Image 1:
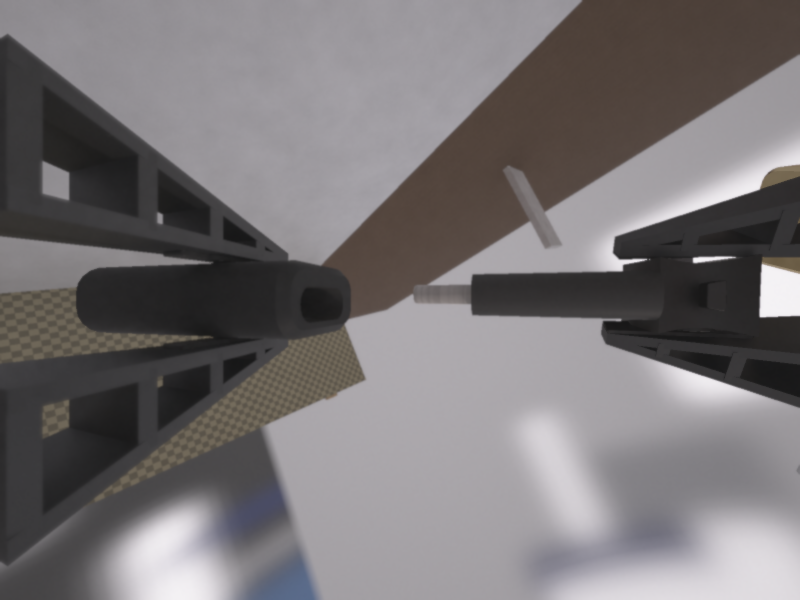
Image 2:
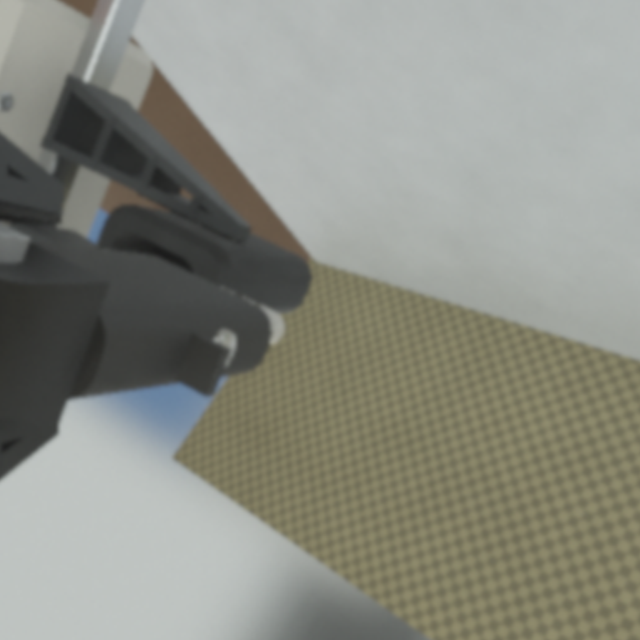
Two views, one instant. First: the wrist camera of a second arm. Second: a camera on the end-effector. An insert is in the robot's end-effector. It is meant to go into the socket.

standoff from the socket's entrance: 18.6 mm
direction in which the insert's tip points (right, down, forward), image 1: [-0.94, -0.01, 0.34]

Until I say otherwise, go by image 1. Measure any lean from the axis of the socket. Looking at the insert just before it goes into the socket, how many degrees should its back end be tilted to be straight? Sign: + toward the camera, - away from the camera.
-5°
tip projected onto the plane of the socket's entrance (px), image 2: (276, 310)

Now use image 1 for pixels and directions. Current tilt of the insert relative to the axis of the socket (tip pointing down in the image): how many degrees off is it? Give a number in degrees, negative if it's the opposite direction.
0

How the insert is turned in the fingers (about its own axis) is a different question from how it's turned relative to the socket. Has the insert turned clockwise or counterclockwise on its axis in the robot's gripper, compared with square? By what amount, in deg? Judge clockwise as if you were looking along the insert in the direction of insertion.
22° clockwise

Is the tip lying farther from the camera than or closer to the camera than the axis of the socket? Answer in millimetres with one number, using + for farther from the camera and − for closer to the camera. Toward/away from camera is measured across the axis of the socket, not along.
+31.0

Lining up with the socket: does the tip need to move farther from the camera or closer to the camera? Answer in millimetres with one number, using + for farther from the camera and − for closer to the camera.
-31.0
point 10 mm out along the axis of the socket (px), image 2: (127, 261)
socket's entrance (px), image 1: (324, 304)
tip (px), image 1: (421, 293)

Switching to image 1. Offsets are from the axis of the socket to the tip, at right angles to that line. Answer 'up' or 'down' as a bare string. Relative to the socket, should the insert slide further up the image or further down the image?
down

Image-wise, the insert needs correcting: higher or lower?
Lower
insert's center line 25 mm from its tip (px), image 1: (500, 294)
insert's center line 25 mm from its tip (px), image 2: (169, 312)
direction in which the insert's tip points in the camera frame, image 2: [0.37, 0.02, 0.93]
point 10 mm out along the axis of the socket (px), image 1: (361, 304)
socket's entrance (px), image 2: (151, 262)
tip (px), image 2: (242, 313)
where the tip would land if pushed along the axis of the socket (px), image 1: (368, 294)

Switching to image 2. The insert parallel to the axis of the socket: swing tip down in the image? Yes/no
no

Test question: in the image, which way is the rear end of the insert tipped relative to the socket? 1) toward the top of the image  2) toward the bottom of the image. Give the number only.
1
